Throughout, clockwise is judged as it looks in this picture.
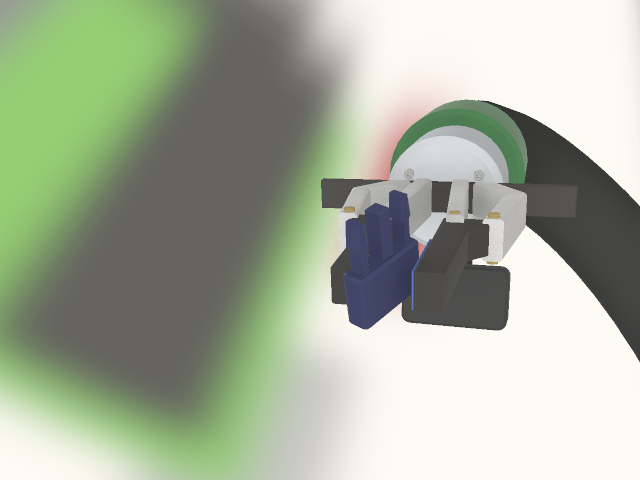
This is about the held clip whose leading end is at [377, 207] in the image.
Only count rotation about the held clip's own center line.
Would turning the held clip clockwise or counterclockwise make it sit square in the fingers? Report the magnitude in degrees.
counterclockwise, 28°
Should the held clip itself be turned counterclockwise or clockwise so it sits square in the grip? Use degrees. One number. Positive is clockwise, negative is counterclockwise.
-28
